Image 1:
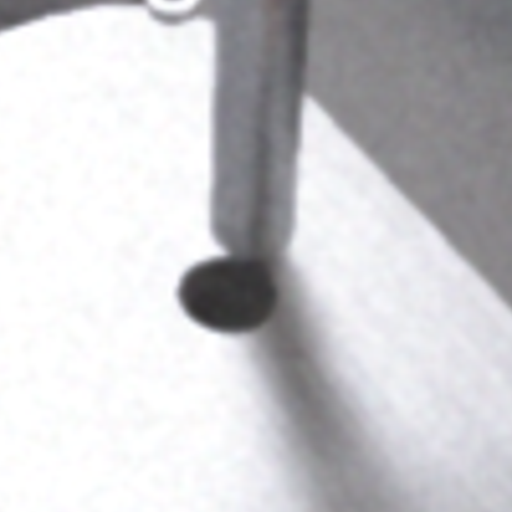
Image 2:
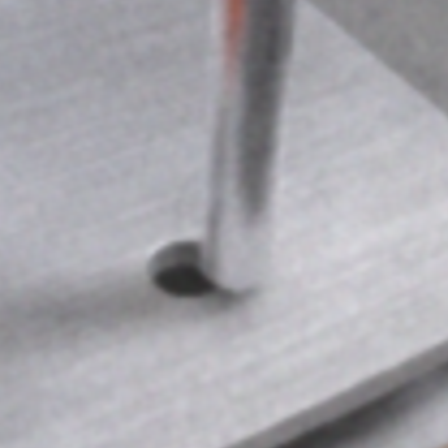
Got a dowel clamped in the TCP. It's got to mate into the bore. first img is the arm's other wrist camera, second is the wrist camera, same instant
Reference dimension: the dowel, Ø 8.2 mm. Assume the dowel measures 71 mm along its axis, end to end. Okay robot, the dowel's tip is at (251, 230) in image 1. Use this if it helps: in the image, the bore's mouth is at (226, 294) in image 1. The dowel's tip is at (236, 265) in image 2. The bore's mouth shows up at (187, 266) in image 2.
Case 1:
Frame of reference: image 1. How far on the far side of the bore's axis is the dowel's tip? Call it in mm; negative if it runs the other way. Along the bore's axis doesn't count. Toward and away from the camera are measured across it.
+5.5
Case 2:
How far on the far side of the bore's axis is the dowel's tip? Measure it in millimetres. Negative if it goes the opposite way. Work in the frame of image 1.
+5.5
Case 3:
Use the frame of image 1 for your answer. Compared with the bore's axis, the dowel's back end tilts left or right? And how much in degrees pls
0°
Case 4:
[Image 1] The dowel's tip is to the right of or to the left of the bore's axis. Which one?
right
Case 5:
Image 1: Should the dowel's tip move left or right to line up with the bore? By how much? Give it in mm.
2.1 mm left
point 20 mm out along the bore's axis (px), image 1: (232, 129)
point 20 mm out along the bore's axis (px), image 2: (193, 128)
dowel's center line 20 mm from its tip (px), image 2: (246, 123)
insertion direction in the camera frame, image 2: [0.00, 0.87, 0.49]
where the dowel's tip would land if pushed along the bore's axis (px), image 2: (235, 283)
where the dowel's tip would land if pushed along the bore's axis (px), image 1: (250, 251)
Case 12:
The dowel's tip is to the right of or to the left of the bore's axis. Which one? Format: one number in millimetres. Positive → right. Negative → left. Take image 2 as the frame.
+5.5
